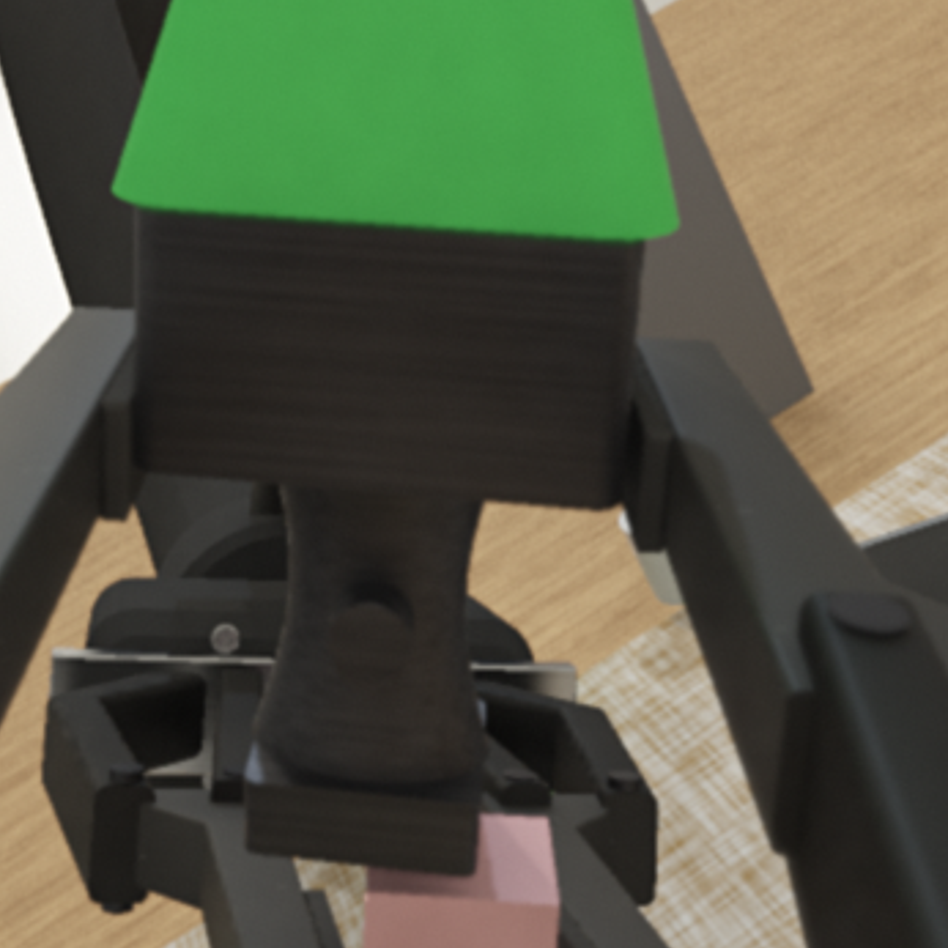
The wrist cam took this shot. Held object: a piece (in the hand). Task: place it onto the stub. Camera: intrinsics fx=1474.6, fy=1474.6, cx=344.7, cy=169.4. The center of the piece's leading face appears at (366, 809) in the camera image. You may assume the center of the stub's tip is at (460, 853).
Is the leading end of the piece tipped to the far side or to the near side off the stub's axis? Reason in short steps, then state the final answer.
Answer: If it were straight, the piece would be seen about 54° from end-on
It's seen about 52° from end-on
Its rear end leans 54 - 52 = 2° to the near side, so its leading end points to the far side
Final answer: Far side

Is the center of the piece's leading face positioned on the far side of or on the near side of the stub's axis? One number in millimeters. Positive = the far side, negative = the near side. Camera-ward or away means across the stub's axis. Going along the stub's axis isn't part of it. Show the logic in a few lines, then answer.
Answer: Leading end at (366, 809), stub at (460, 853)
Gap along the axis ≈ 2.3 mm
Pushed straight on, it lands at (365, 829)
Its miss has a component of 15.5 px to the far side
Scale that way ≈ 6.72 px/mm
Offset = 15.5 / 6.72 = 2.3 mm
Final answer: 2.3

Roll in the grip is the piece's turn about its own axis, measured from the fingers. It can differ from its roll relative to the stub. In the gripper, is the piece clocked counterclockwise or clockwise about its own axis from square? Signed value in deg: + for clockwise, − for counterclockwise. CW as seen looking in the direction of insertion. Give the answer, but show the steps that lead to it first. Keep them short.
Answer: Across its leading end, its midline runs from (256, 797) to (478, 821)
Square in the fingers, that would run from (255, 802) to (478, 817)
So it's rolled about 4° clockwise
Final answer: 4

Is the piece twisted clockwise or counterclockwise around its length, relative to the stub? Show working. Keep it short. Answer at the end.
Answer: Across its leading end, its midline runs from (256, 797) to (478, 821)
Matched to the stub, that would run from (255, 802) to (478, 817)
So it's rolled about 4° clockwise
Final answer: Clockwise

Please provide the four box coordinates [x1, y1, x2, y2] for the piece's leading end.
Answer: [241, 746, 480, 881]

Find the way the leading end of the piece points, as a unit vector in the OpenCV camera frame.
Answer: [-0.04, 0.97, 0.25]

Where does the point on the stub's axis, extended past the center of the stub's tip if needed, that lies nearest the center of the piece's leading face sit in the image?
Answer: (461, 833)

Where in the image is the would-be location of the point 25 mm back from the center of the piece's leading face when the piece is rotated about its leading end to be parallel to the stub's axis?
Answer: (378, 578)

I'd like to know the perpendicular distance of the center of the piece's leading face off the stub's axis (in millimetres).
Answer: 9.6
